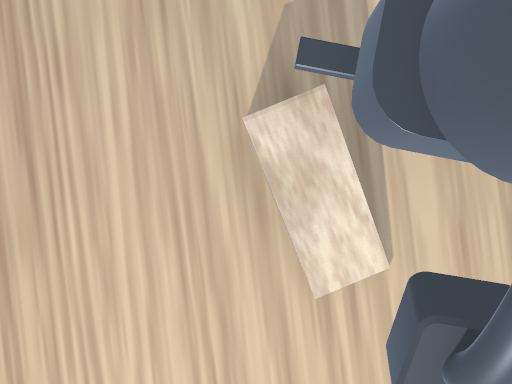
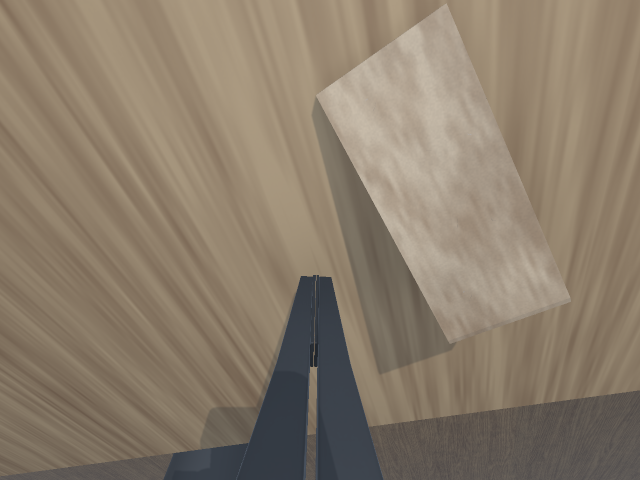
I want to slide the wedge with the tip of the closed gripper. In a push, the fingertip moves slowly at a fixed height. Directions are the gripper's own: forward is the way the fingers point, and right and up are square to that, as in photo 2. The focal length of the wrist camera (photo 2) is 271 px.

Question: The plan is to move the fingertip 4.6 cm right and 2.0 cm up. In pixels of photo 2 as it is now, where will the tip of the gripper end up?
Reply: (435, 248)

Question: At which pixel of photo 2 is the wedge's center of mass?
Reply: (452, 223)

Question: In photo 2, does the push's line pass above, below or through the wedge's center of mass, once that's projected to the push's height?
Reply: Below it

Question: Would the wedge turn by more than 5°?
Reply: Yes.

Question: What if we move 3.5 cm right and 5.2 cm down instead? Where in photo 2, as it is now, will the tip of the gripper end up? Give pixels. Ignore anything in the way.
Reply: (381, 364)

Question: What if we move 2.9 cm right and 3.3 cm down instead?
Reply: (373, 339)
